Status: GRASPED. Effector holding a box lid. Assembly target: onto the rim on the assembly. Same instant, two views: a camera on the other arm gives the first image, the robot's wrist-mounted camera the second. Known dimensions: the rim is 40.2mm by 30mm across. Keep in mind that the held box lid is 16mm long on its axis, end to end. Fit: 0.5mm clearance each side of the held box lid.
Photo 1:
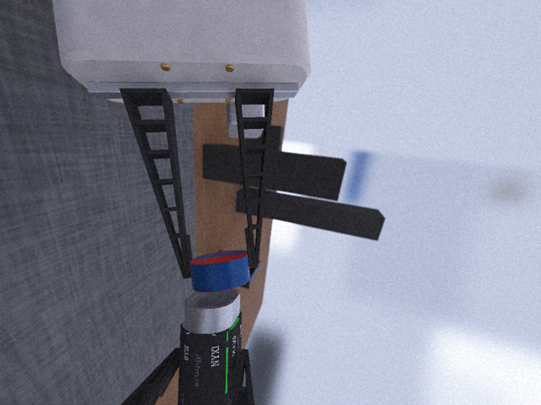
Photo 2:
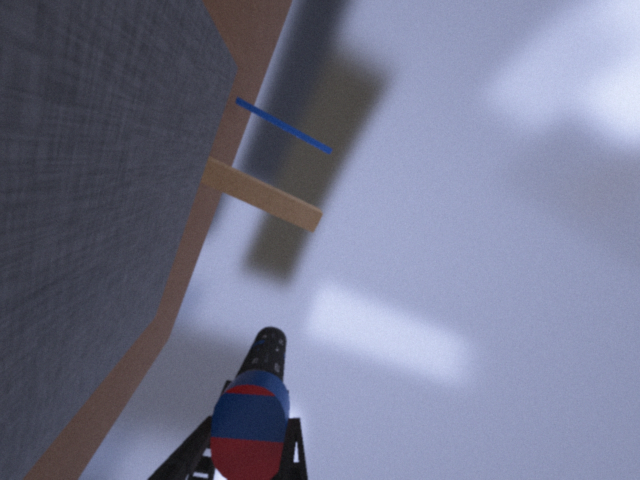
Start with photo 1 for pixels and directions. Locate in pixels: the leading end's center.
x=222, y=279
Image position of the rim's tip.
x=213, y=295
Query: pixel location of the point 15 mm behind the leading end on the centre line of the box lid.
x=220, y=257
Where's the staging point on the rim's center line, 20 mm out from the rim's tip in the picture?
x=214, y=264
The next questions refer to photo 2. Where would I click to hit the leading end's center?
x=256, y=413
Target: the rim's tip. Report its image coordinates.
x=249, y=414
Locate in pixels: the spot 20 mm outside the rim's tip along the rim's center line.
x=242, y=439
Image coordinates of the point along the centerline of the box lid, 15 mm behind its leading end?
x=248, y=433
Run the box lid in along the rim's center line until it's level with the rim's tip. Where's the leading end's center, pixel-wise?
x=258, y=404
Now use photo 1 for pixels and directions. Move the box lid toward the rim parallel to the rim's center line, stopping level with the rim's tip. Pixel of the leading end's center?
x=222, y=292
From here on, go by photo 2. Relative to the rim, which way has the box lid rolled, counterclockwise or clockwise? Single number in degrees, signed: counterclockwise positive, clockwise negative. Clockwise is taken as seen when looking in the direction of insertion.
14.2
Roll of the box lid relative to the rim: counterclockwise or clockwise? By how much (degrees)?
Counterclockwise, 14.2°
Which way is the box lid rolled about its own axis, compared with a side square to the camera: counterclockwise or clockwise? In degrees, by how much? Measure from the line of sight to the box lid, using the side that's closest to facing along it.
Counterclockwise, 21.3°
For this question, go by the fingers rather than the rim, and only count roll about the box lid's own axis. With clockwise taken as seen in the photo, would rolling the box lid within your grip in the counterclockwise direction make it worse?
No
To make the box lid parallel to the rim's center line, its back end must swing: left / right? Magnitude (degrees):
Right, 6.6°
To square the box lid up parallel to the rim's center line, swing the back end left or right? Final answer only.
Right
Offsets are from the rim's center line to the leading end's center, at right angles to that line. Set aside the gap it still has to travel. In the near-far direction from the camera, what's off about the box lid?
It's too near the camera.
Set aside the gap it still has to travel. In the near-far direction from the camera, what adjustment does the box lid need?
Move it farther from the camera.
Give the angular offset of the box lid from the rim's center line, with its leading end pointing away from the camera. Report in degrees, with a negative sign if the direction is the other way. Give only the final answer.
-2.3
